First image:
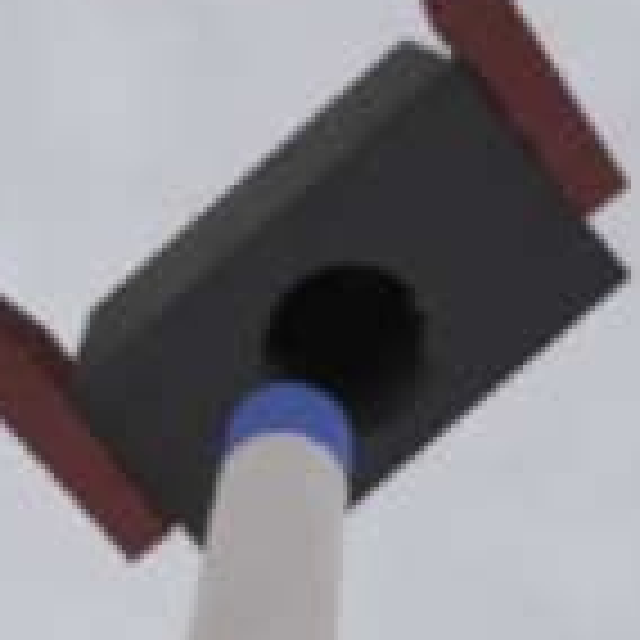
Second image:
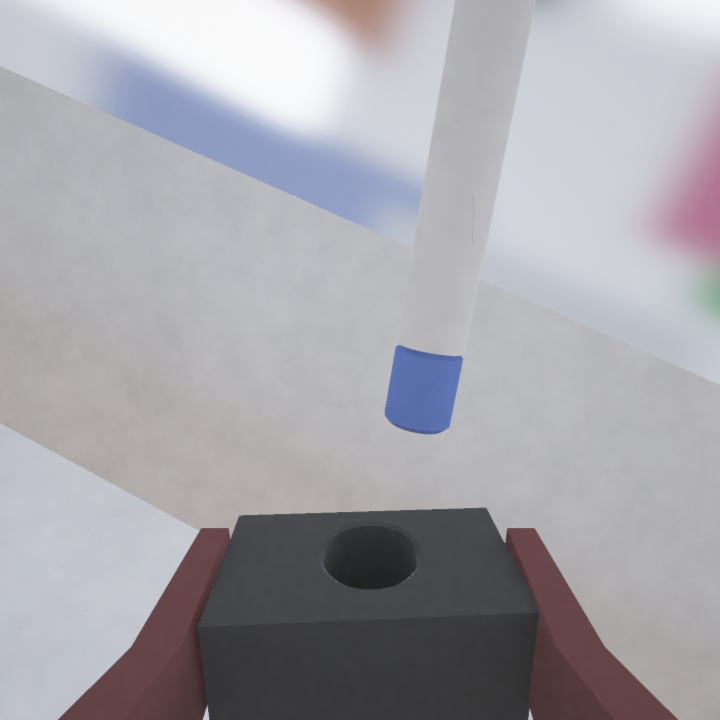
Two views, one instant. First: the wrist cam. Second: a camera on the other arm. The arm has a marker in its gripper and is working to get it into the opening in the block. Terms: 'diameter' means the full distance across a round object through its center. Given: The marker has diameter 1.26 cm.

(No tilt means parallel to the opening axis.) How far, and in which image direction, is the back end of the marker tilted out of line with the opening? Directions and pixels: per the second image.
9° to the right
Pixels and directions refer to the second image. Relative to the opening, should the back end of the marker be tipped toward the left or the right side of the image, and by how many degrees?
Toward the left side, 9 degrees
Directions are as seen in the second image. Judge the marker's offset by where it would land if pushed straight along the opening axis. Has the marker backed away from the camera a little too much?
No
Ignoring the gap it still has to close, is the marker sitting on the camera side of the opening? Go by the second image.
Yes
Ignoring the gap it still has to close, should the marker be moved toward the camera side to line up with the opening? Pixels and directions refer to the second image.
No
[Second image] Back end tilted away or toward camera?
away
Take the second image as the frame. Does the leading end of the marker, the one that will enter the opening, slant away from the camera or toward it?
toward
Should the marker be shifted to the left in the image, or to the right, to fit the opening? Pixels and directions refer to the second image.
It should be shifted to the left.
